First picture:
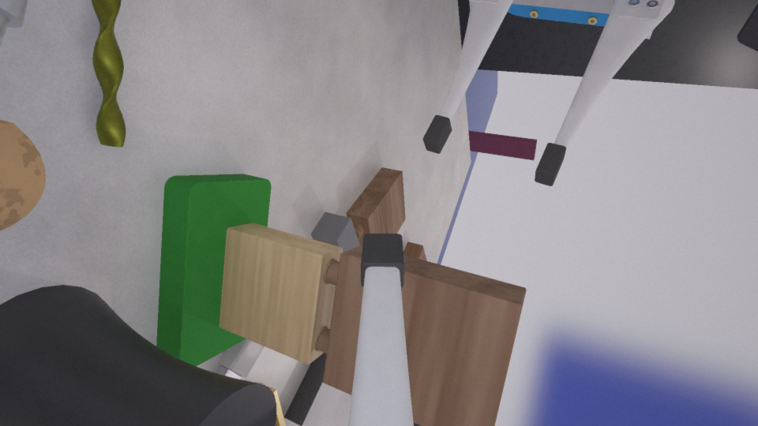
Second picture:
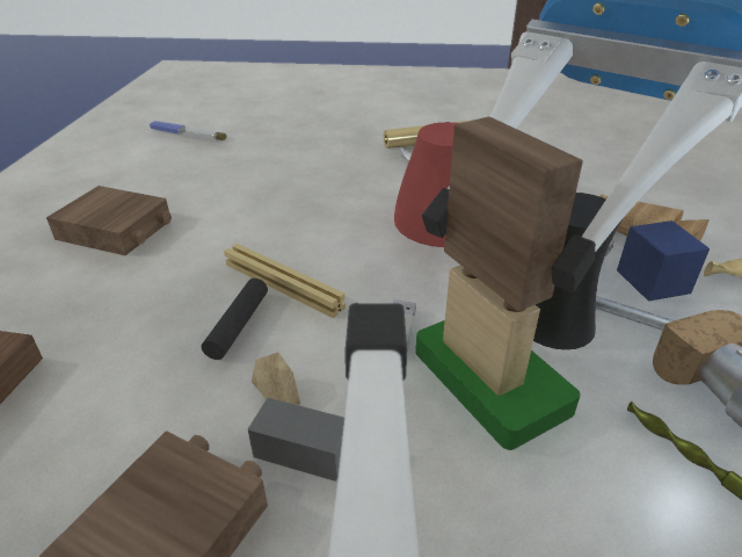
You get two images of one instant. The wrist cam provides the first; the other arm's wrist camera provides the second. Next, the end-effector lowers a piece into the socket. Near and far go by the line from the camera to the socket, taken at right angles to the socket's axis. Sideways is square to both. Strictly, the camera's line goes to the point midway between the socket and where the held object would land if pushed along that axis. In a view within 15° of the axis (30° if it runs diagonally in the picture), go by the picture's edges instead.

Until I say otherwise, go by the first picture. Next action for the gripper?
It's lined up and straight, so guide it straight in.

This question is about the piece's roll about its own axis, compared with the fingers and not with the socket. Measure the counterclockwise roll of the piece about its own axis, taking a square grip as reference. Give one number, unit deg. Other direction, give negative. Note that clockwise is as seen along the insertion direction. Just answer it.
-19
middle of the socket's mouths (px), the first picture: (326, 305)
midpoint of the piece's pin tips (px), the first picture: (326, 305)
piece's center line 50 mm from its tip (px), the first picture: (470, 356)
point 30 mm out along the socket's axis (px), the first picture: (406, 333)
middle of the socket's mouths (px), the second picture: (492, 287)
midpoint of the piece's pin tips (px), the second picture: (492, 287)
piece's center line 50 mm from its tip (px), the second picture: (510, 171)
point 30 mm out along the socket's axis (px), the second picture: (502, 222)
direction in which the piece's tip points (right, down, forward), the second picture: [0.01, 0.81, 0.59]
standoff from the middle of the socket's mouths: 0.2 mm
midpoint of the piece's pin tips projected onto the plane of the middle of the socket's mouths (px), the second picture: (492, 287)
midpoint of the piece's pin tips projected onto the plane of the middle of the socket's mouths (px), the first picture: (326, 305)
